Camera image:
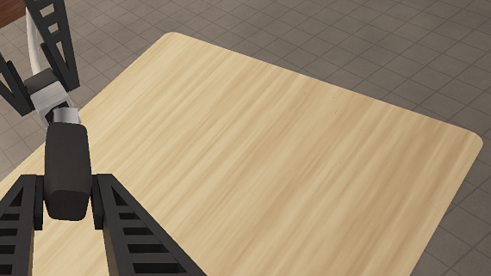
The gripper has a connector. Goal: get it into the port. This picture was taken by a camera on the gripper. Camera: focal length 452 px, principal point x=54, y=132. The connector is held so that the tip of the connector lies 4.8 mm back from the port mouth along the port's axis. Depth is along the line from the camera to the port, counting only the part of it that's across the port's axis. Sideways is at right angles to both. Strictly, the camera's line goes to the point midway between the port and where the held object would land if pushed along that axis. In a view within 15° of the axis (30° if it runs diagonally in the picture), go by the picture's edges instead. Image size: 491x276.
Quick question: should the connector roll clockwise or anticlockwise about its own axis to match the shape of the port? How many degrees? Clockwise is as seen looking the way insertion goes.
anticlockwise, 31°
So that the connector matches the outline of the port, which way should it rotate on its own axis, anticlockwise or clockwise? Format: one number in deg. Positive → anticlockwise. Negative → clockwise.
31
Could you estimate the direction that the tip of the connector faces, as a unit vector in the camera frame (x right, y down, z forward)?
[-0.01, -0.58, 0.82]
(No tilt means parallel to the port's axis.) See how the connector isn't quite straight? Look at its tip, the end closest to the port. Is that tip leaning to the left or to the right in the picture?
Right
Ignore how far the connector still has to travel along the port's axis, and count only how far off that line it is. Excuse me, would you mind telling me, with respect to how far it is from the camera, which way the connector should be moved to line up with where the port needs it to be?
Farther from the camera
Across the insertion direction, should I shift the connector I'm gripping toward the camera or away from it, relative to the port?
I should shift it away from the camera.
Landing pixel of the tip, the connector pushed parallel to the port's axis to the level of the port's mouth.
x=61, y=110
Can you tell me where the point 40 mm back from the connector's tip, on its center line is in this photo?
x=68, y=205
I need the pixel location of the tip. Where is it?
x=64, y=117
